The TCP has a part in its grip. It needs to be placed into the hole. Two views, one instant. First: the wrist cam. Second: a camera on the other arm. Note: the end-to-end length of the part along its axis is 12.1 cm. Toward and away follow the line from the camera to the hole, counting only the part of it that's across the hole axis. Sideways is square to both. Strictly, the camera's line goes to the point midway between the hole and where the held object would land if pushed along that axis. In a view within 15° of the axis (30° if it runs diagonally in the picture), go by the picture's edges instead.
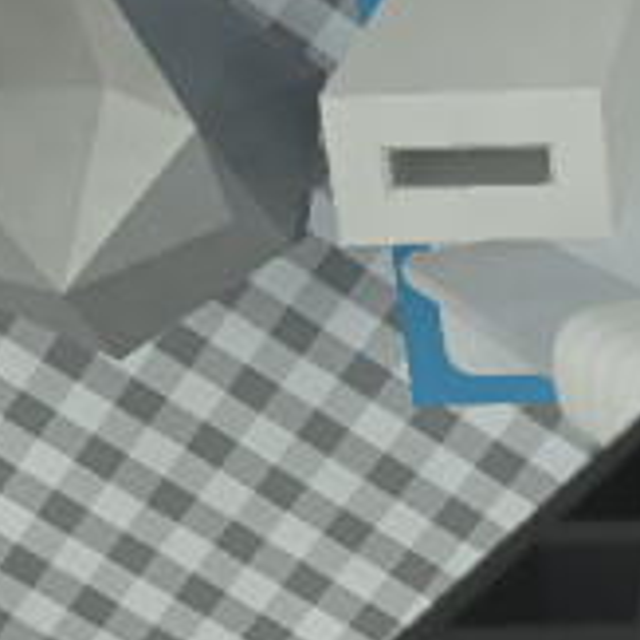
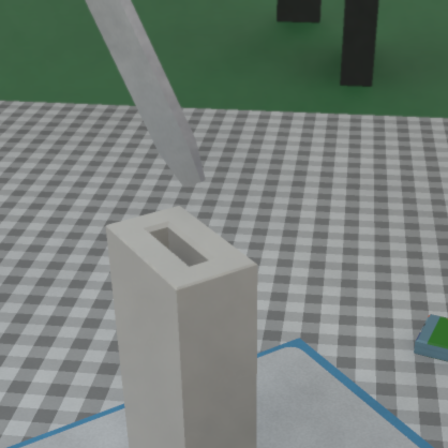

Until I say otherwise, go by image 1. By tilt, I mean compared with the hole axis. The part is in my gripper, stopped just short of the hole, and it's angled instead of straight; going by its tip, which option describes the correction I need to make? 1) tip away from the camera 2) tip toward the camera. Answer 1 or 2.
2

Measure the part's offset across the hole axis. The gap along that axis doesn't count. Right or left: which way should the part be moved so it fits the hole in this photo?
left

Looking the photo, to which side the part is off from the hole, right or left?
Right

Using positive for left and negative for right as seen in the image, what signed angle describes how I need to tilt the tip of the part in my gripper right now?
-16.5°

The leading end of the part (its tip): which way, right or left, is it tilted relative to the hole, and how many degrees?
Left, 16.5°

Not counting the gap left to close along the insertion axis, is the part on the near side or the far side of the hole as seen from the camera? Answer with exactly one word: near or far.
far

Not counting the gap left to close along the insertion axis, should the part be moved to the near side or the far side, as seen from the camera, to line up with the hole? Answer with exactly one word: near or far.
near
